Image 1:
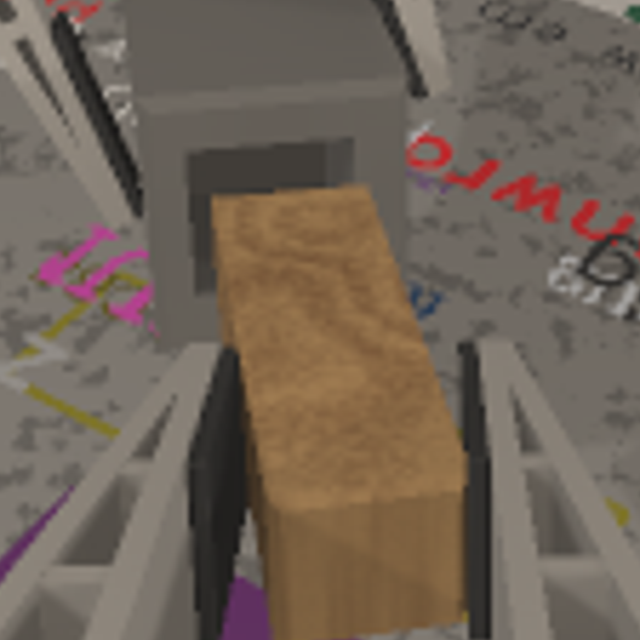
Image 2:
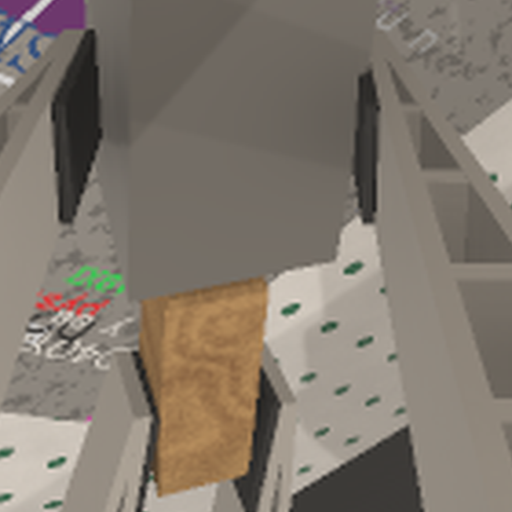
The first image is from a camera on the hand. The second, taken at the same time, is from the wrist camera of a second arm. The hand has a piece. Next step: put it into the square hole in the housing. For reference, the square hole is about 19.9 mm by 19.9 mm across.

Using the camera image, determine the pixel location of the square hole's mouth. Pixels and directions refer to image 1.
(273, 218)
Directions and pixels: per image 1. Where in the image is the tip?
(290, 253)
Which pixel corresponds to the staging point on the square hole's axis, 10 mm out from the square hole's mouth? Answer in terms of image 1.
(284, 260)
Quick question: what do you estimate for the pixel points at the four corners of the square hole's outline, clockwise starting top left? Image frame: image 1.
(184, 151), (354, 137), (356, 280), (195, 296)
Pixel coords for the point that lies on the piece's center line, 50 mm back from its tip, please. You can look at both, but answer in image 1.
(365, 541)
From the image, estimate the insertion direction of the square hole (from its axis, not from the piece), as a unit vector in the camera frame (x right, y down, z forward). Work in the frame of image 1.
[-0.20, -0.51, 0.83]
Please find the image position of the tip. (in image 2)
(204, 255)
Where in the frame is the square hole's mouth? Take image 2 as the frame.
(200, 209)
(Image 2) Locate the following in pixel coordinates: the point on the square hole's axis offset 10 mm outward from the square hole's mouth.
(198, 252)
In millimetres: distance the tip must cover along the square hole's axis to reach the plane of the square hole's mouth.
10.0 mm
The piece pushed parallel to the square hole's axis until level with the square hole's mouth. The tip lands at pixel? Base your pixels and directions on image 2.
(206, 212)
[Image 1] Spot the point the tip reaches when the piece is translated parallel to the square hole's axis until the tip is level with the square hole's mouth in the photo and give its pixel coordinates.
(280, 211)
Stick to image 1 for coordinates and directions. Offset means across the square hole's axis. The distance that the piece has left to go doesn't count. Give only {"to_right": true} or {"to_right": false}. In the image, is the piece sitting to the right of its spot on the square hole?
{"to_right": true}
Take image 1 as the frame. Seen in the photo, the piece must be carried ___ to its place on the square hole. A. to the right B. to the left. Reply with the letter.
B
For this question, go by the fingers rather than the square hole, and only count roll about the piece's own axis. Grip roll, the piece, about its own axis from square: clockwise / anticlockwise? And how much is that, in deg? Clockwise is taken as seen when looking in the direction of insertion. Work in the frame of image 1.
Clockwise, 1 degree
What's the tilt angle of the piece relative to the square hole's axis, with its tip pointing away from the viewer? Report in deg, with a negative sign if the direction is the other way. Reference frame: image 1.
0
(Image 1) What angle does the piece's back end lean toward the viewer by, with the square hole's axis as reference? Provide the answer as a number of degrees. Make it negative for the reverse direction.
0
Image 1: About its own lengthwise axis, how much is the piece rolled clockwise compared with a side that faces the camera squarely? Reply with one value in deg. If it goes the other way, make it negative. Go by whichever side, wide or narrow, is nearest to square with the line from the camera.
10
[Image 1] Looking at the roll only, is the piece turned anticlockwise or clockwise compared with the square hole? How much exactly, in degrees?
0 degrees
